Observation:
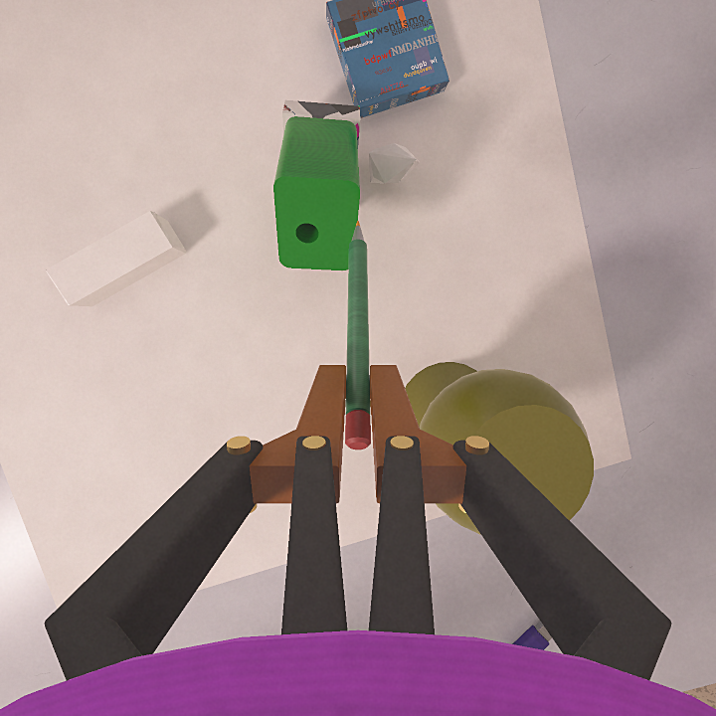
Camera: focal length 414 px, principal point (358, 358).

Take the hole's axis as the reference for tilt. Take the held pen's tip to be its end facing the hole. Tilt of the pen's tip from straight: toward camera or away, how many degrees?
Toward, 3.6°

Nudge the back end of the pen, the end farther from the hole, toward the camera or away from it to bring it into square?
Toward the camera

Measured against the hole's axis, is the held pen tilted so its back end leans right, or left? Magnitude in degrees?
Left, 1.2°

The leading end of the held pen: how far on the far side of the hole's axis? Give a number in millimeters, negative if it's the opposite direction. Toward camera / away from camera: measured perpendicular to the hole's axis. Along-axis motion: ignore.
-13

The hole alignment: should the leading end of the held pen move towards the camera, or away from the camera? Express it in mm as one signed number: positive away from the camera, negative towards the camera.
13

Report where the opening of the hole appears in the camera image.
(307, 233)

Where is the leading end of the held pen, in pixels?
(358, 221)

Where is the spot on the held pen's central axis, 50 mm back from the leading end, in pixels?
(358, 308)

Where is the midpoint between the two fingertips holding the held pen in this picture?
(357, 378)

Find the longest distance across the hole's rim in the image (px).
23 px

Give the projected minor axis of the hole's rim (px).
20 px

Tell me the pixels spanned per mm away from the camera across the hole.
1.9

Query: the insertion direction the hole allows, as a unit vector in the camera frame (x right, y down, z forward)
[-0.03, -0.77, 0.63]

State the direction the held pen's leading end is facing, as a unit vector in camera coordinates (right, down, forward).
[0.00, -0.81, 0.58]

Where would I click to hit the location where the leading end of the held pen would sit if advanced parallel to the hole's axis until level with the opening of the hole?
(357, 210)

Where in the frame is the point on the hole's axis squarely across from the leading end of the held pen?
(306, 244)

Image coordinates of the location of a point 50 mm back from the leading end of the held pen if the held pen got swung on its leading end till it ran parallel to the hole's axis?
(361, 302)

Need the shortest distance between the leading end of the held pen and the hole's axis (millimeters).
26 mm
